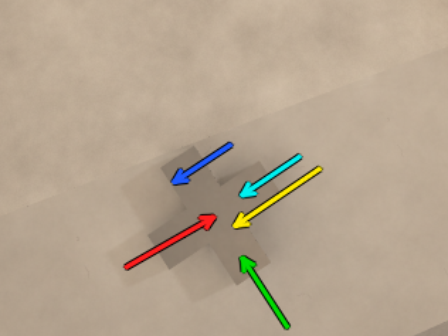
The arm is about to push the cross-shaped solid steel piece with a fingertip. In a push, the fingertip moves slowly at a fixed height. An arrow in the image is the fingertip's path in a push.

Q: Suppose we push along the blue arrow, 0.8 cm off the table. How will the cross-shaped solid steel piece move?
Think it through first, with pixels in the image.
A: The push goes from (230, 144) to (174, 181).
In the image, it goes mostly left.
The center of mass is at (215, 214).
The push's line passes above the center of mass.
Pushing left, above the center of mass, turns it counterclockwise.
Answer: It slides, and turns counterclockwise by about 25° (seen from above).
